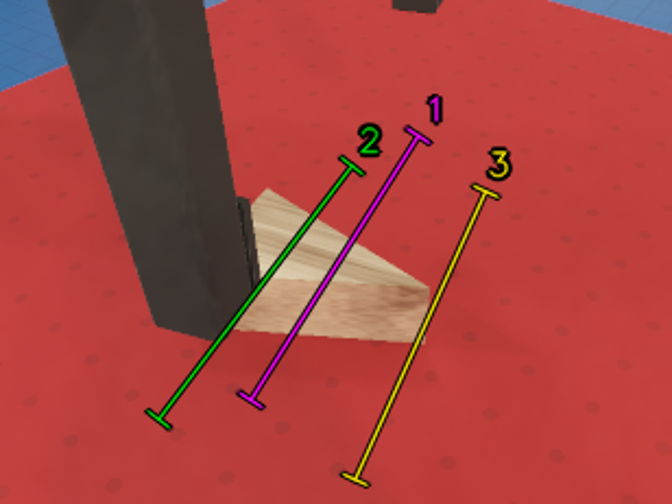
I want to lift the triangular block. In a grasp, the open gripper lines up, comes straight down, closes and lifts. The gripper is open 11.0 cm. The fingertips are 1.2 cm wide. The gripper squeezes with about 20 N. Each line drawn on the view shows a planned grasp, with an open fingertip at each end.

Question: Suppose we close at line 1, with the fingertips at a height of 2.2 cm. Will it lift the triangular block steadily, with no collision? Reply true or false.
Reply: false
